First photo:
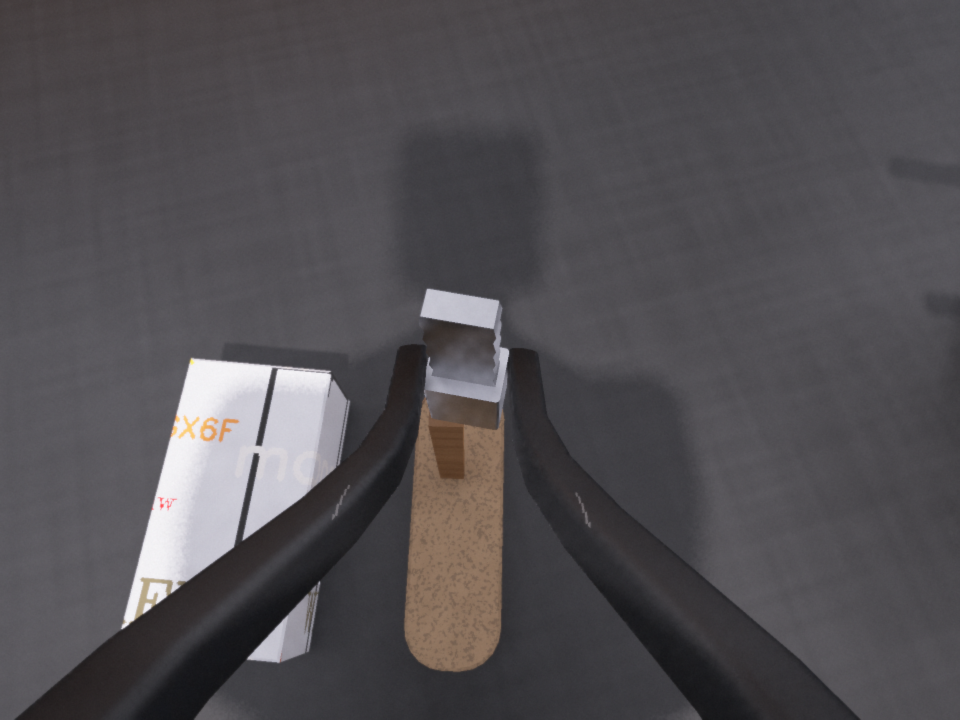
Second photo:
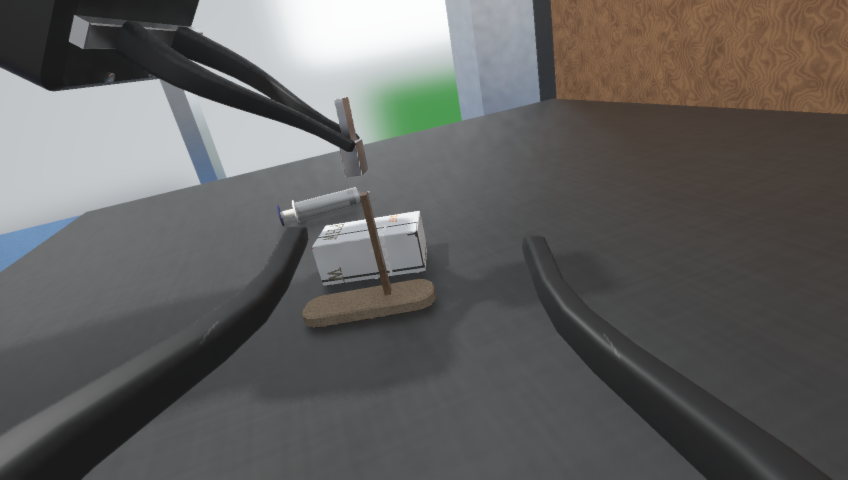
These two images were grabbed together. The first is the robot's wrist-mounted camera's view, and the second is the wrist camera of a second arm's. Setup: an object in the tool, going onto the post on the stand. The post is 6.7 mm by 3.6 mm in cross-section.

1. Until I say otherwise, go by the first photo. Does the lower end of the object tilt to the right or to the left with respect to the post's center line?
right
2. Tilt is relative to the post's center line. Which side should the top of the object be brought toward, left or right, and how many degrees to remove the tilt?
Right, 2°
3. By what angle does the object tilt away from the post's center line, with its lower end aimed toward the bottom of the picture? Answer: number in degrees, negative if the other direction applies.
2
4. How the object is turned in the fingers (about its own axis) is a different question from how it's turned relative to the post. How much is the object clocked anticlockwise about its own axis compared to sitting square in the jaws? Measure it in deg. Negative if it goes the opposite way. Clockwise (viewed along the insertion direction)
-10
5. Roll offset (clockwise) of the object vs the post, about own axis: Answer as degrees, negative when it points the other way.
9
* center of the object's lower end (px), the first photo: (469,401)
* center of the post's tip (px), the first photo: (445,417)
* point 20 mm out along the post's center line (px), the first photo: (442,387)
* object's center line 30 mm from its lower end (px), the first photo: (462,332)
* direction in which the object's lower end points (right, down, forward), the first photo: [0.02, 0.37, 0.93]
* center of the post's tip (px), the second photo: (363,193)
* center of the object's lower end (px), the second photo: (357,173)
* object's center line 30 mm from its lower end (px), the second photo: (344,113)
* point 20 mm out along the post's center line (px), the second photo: (354,156)
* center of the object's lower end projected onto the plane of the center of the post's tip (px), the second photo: (362,196)
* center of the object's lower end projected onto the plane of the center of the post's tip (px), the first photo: (469,418)
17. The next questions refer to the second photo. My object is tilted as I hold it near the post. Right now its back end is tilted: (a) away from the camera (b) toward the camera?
a
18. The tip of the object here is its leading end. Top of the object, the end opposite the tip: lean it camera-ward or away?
Camera-ward
